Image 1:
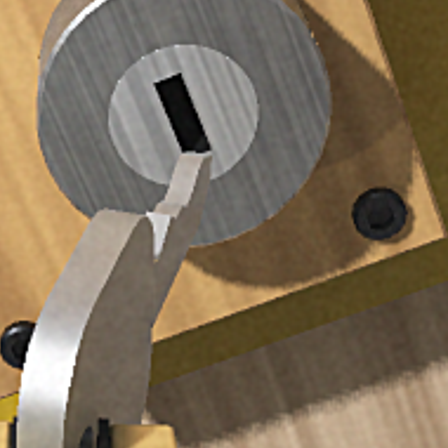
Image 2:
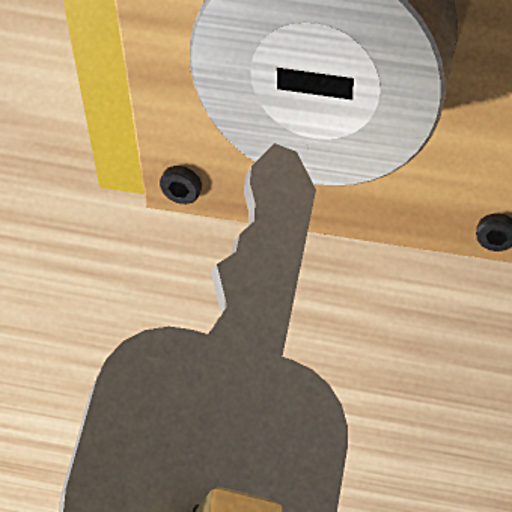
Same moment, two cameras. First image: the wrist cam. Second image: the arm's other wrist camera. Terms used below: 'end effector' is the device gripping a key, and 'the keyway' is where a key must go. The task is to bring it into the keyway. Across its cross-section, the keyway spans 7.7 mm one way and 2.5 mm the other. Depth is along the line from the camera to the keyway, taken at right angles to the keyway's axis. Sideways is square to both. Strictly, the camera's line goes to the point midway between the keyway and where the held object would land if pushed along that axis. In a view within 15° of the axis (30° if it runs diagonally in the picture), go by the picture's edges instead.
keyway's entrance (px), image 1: (183, 116)
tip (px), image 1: (199, 164)
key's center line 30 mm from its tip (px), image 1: (89, 395)
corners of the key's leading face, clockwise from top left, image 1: (189, 151), (211, 155), (210, 177), (188, 174)
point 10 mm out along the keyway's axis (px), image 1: (190, 160)
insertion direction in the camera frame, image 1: [0.04, -0.47, 0.88]
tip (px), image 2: (282, 152)
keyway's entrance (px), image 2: (315, 83)
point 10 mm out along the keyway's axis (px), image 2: (293, 142)
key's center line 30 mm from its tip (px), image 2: (210, 475)
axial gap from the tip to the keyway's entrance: 12.7 mm
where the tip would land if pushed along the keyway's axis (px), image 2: (311, 76)
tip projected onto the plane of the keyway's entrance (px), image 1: (189, 109)
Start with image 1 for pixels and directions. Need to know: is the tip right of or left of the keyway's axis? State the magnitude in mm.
right, 0.7 mm
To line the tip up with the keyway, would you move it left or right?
left
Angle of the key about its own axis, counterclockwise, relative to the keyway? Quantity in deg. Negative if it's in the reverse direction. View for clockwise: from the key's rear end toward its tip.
-24
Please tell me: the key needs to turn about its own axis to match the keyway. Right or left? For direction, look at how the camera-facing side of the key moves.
left
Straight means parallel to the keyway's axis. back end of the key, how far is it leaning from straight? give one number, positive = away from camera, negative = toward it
+5°
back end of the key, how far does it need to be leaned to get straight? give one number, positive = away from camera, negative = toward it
-5°
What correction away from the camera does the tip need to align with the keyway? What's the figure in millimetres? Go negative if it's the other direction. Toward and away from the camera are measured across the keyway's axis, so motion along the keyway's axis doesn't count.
0.5
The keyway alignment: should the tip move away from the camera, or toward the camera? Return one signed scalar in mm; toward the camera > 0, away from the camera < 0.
-0.5
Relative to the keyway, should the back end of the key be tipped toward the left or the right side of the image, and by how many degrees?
Toward the right side, 19 degrees
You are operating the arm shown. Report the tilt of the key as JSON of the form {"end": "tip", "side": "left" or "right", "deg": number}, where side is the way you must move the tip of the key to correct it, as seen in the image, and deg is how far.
{"end": "tip", "side": "left", "deg": 19}
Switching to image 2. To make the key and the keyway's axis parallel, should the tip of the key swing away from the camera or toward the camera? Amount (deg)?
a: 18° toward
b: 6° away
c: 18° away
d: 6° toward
c
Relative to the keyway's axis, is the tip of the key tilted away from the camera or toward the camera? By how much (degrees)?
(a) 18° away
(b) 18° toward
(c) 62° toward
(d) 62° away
b
